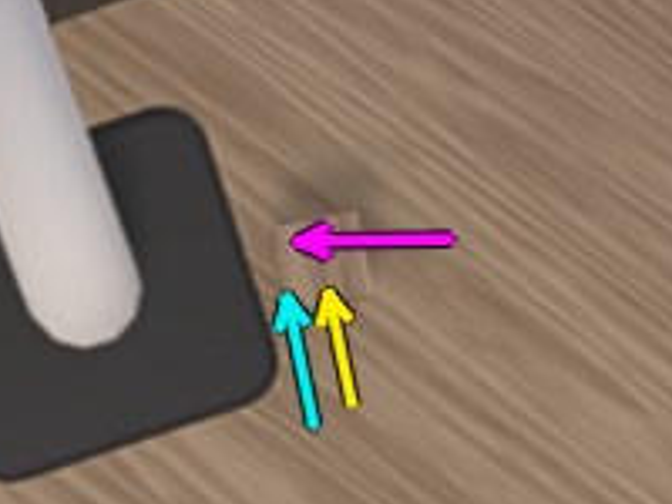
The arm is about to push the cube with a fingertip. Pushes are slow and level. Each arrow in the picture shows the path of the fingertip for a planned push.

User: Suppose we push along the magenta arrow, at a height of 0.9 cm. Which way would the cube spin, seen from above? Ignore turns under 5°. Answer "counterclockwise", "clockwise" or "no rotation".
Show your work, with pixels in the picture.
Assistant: The push goes from (449, 238) to (299, 241).
In the picture, it goes mostly left.
The center of mass is at (320, 264).
The push's line passes above the center of mass.
Pushing left, above the center of mass, turns it counterclockwise.
Answer: counterclockwise
